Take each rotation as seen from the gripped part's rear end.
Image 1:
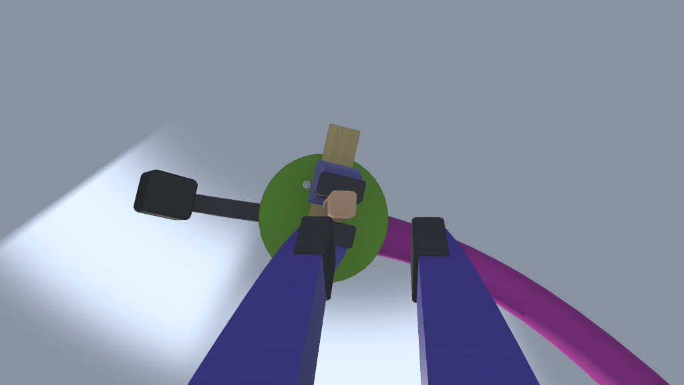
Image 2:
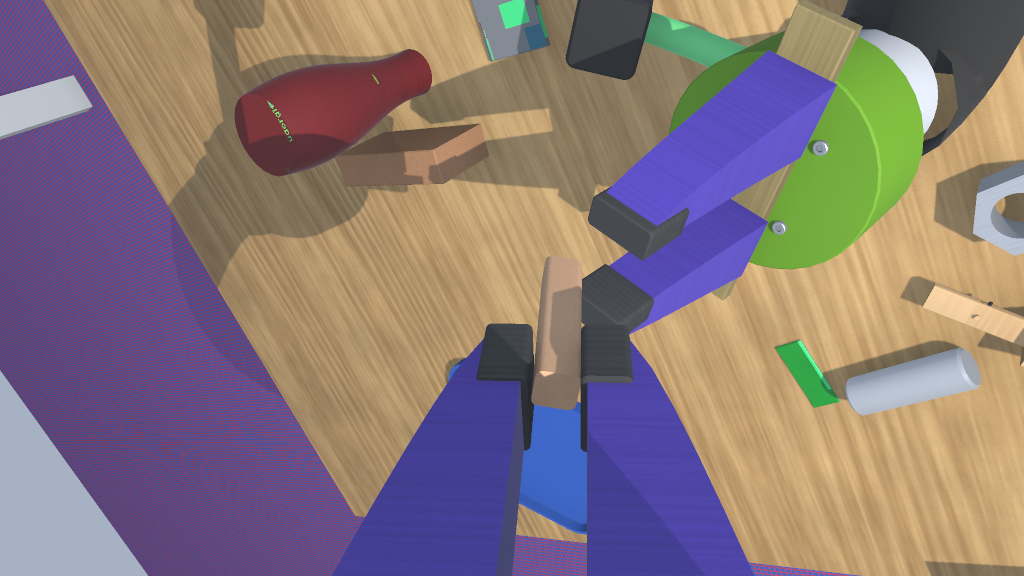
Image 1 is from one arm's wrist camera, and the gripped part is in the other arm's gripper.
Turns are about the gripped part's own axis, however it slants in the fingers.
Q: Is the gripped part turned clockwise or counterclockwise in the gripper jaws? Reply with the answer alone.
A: Clockwise
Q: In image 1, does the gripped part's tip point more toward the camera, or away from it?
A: Toward
